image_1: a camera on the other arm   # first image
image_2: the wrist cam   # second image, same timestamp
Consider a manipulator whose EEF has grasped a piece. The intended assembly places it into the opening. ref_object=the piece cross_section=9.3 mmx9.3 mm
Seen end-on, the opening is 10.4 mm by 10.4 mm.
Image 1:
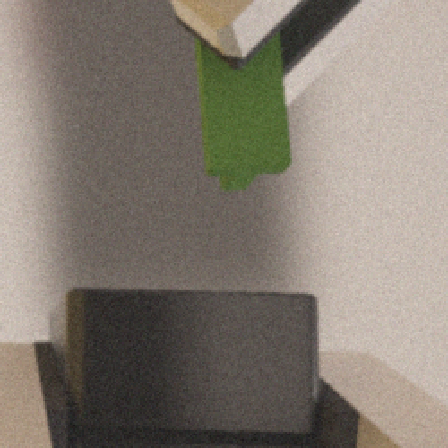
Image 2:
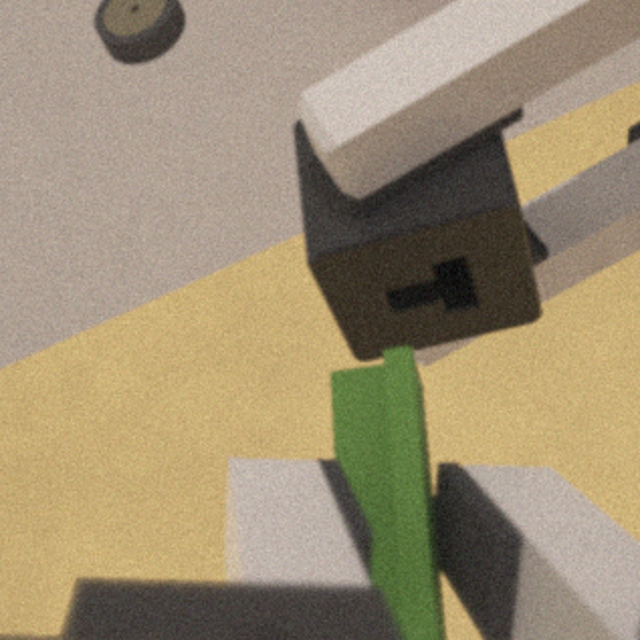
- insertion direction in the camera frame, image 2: [-0.03, -0.86, 0.51]

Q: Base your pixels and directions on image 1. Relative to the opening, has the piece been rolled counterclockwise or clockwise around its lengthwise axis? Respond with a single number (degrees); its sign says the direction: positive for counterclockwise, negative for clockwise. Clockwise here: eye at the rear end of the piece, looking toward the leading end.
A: -3
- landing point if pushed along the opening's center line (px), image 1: (243, 310)

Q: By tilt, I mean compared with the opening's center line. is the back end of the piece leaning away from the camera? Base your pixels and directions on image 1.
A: yes
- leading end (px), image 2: (374, 370)
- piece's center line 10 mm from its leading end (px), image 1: (235, 101)
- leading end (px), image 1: (242, 180)
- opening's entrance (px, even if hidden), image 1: (169, 302)
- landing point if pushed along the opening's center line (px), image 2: (359, 258)
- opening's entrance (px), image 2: (429, 292)
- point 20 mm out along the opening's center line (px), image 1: (170, 127)

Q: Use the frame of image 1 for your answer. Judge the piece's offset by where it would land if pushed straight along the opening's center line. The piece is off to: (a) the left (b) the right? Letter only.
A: b

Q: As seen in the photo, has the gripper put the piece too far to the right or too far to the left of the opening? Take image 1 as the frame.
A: It has put it too far to the right.
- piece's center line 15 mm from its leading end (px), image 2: (383, 498)

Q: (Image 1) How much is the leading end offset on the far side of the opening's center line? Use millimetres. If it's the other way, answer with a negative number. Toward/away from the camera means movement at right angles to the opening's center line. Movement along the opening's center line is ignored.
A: 8.5

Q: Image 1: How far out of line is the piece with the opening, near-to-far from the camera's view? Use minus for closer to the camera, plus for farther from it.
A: +8.5 mm
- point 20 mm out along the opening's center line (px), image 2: (454, 433)

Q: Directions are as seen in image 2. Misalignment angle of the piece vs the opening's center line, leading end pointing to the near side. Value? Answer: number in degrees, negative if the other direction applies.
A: 4

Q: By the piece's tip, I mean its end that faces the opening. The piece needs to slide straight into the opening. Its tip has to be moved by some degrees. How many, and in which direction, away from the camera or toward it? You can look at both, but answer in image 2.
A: 4 degrees, away from the camera.

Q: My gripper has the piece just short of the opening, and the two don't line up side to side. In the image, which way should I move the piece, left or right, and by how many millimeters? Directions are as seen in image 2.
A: Right, 7.5 mm

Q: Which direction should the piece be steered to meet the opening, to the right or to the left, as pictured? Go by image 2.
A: It should be steered to the right.
